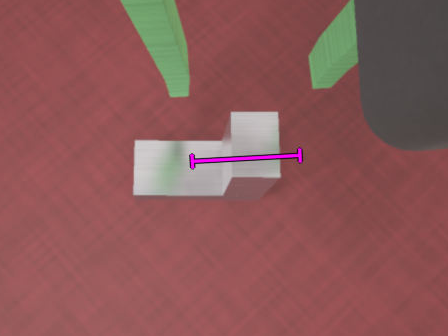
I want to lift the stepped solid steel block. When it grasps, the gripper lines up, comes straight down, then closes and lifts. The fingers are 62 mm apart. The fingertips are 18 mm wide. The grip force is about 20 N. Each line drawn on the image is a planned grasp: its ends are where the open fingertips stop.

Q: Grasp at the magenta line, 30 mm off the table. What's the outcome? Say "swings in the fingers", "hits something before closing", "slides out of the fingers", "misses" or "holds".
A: holds
